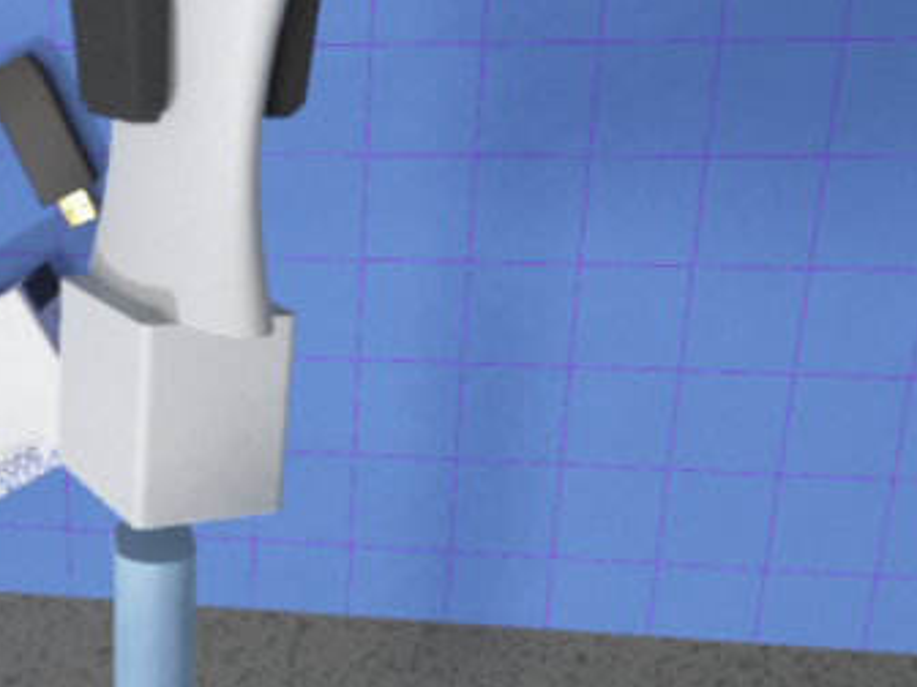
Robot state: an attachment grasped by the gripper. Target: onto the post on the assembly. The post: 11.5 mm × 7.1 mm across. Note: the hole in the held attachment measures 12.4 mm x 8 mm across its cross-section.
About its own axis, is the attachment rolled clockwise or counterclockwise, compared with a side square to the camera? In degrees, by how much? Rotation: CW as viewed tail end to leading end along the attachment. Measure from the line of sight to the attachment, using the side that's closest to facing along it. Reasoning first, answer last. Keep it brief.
Across its leading end, its midline runs from (92, 493) to (234, 476)
Square to the camera, that would run from (86, 481) to (243, 489)
So it's rolled about 26° counterclockwise
=> 26 degrees counterclockwise
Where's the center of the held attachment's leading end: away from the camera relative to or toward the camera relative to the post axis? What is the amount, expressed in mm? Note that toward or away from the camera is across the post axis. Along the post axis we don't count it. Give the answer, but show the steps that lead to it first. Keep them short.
Leading end at (164, 485), post at (154, 539)
Gap along the axis ≈ 4.6 mm
Pushed straight on, it lands at (164, 533)
Its miss has a component of 6.0 px away from the camera
Scale that way ≈ 4.06 px/mm
Offset = 6.0 / 4.06 = 1.5 mm
=> 1.5 mm away
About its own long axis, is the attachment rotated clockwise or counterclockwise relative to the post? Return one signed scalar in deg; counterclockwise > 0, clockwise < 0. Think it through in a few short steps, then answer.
Across its leading end, its midline runs from (92, 493) to (234, 476)
Matched to the post, that would run from (86, 483) to (243, 486)
So it's rolled about 21° counterclockwise
=> +21
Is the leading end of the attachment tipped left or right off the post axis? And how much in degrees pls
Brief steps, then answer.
Leading end at (164, 485)
30 mm back along its center line: (181, 142)
If it were straight, that would be at (167, 141)
The difference has a component of 14.0 px right
At about 12.21 px/mm, that's 14.0 / 12.21 = 1.1 mm
Its tail end leans asin(1.1 / 30) = 2° that way, so its leading end points left
=> 2 degrees left
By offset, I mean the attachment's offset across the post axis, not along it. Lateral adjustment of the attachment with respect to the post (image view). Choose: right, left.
Left
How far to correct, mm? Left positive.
0.9 mm
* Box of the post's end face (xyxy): [114, 517, 196, 563]
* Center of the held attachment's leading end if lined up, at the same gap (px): (154, 490)
